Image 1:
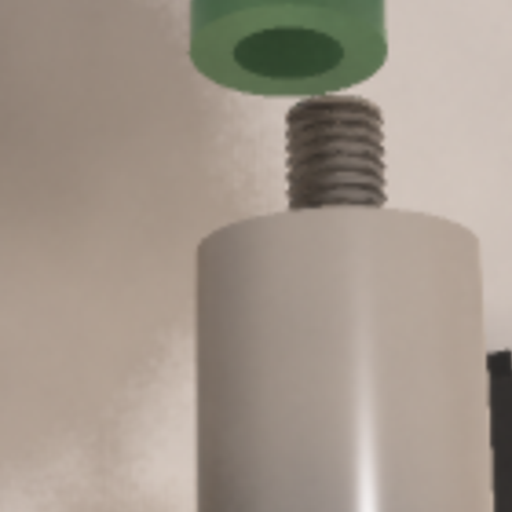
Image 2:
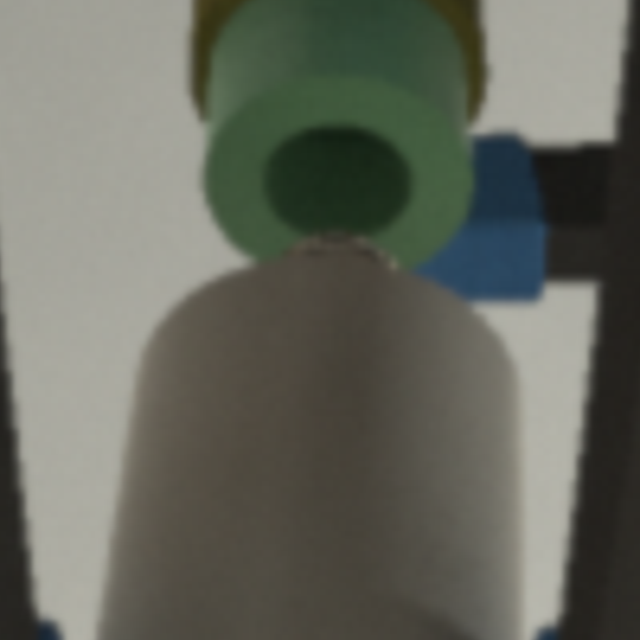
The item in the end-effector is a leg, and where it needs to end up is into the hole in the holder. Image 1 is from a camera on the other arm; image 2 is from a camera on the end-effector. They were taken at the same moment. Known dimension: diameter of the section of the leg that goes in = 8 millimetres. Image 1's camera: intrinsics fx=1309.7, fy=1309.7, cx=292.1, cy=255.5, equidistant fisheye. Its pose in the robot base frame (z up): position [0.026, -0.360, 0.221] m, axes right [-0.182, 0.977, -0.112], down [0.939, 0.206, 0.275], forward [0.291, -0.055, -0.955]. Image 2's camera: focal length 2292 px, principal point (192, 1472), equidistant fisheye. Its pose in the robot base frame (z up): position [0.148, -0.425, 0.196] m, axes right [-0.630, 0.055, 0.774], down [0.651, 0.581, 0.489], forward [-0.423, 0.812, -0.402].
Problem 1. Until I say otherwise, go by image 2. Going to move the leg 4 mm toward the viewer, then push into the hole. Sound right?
No. Tilt the leg's tail end 2.3° to the right, pivoting on its tip. Then make that move, and slide it straight in.
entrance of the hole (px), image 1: (288, 54)
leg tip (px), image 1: (334, 112)
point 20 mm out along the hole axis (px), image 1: (289, 288)
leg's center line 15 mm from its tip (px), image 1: (339, 294)
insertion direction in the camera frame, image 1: [0.00, -0.94, 0.33]
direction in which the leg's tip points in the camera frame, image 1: [-0.02, -0.96, 0.29]
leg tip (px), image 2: (337, 280)
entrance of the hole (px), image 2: (337, 183)
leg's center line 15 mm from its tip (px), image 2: (325, 442)
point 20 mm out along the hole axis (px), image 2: (336, 387)
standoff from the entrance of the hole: 5 mm
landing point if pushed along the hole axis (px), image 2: (338, 230)
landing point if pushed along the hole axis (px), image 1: (333, 54)
